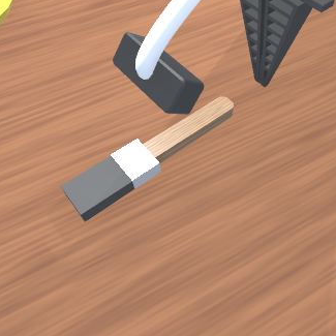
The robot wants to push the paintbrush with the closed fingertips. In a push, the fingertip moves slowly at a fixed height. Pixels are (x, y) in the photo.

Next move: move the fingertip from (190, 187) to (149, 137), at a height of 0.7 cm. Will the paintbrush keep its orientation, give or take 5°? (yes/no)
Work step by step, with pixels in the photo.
In the photo, it goes mostly up.
The center of mass is at (149, 154).
The push's line passes right of the center of mass.
Pushing up, right of the center of mass, turns it counterclockwise.
Answer: no
